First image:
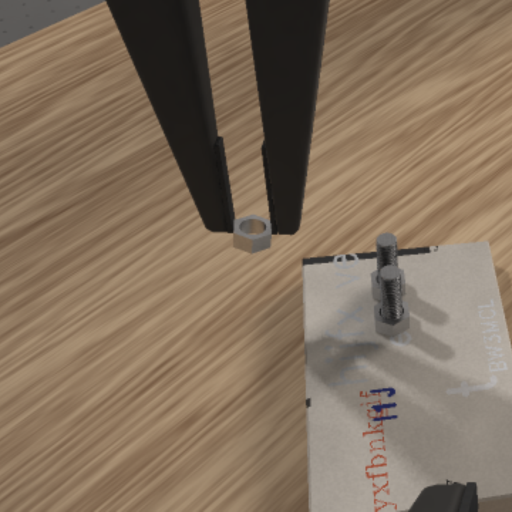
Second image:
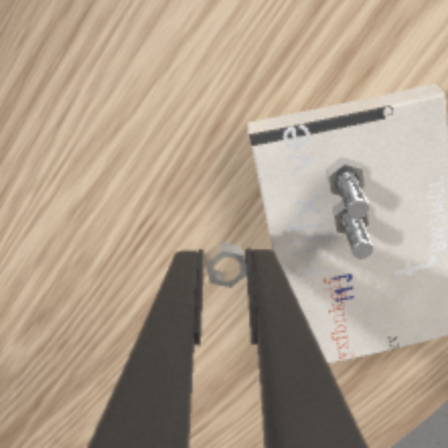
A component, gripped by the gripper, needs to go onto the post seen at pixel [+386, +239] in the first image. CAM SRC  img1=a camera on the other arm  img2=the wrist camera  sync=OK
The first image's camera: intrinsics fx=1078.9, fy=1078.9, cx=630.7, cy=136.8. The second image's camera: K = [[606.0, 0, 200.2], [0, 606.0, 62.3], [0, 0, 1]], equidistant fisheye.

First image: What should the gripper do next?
Swing the component's back end 9 degrees to the left and 4 degrees toward the viewer, pivoting on its leading end. Move the component 36 mm to the right and 2 mm away from the viewer. Then push it straight on.
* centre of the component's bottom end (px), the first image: [251, 241]
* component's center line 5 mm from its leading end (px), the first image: [252, 227]
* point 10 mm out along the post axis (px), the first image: [385, 213]
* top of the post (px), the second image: [358, 209]
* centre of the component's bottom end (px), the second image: [223, 259]
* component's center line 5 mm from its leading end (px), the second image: [226, 269]
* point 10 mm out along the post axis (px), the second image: [366, 230]
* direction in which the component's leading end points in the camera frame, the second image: [-0.11, -0.18, 0.98]
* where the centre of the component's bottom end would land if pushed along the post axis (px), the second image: [223, 245]
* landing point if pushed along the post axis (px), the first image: [254, 258]
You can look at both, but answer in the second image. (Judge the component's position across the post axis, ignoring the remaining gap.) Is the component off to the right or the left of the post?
It's off to the left.
